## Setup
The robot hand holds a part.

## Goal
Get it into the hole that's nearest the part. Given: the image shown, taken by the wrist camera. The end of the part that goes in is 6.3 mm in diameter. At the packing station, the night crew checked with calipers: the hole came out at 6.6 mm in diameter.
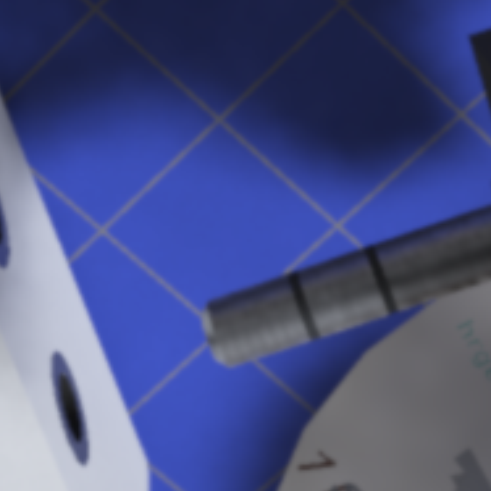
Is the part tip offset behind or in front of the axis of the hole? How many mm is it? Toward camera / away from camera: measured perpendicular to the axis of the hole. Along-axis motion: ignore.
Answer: in front, 1.7 mm
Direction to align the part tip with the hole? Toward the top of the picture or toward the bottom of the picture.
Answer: down
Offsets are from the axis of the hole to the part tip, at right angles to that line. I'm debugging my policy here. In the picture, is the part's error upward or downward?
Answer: Upward
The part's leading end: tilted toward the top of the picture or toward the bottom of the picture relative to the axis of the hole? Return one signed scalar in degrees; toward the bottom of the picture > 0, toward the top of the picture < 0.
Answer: 2
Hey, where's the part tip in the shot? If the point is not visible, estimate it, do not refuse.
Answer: [209, 337]
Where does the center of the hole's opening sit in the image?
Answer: [70, 407]
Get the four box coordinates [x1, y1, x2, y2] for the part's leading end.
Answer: [200, 313, 217, 360]
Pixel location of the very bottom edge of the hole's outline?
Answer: [79, 442]
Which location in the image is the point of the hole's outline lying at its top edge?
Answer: [61, 372]
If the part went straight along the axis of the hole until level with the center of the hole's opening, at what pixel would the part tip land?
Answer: [59, 382]
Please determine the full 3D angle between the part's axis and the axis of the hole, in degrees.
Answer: 2 deg
